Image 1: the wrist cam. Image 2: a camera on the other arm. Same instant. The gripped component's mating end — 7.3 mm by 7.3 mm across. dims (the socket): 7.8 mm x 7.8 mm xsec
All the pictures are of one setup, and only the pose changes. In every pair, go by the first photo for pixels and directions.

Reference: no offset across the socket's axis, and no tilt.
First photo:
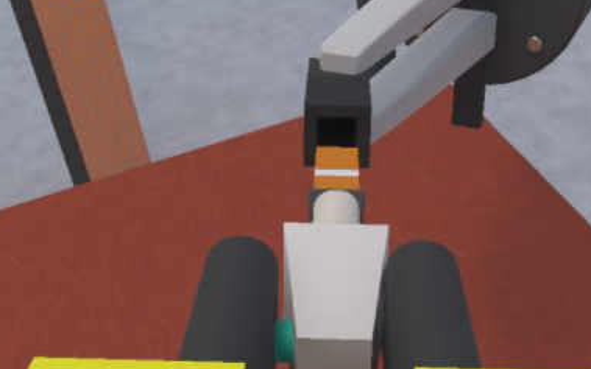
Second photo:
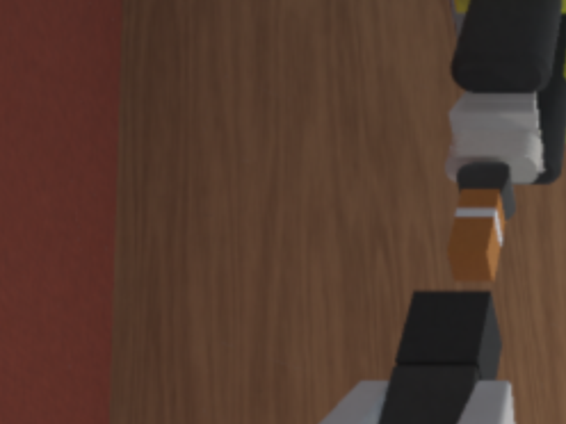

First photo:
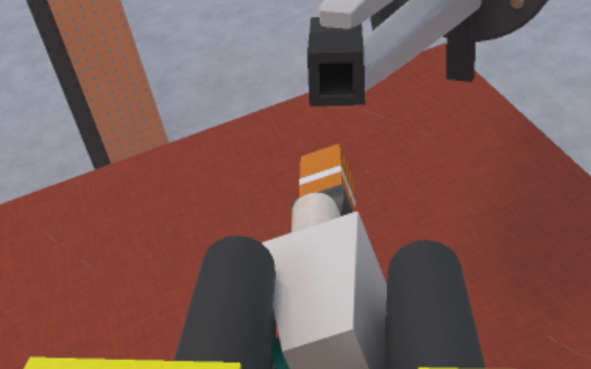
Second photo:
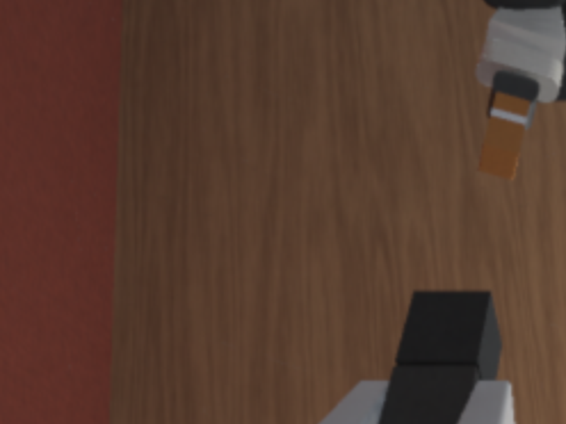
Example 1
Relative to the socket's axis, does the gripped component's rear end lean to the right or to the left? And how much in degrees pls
1.4° right

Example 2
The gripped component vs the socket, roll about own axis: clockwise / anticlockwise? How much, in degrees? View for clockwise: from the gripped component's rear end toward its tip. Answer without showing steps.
17.9° anticlockwise

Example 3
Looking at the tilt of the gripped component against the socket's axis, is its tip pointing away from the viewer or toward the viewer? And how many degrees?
1.4° away
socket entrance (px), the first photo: (336, 79)

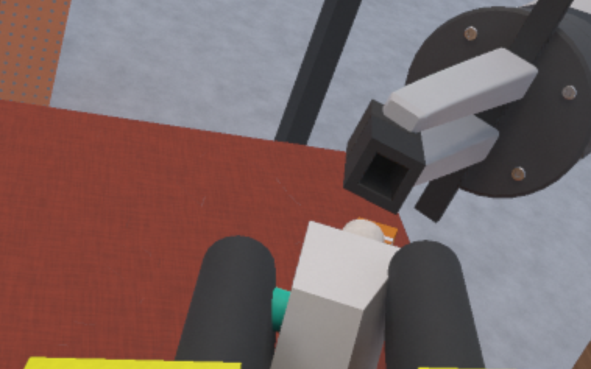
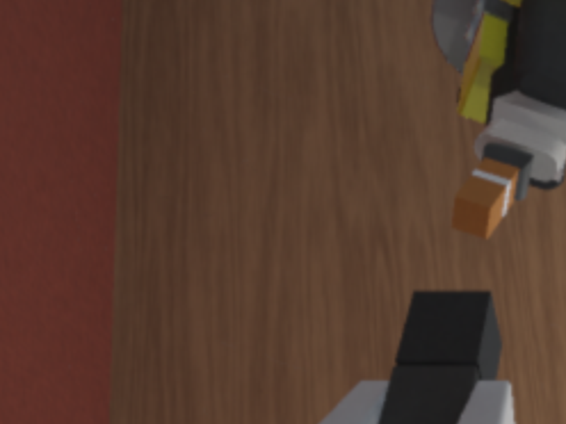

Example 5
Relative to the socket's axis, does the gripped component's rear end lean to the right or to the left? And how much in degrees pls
6.1° left

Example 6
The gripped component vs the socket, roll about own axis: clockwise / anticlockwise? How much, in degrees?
14.0° anticlockwise

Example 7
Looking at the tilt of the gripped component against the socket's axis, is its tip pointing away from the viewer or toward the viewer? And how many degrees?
13.8° away
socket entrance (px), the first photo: (384, 176)
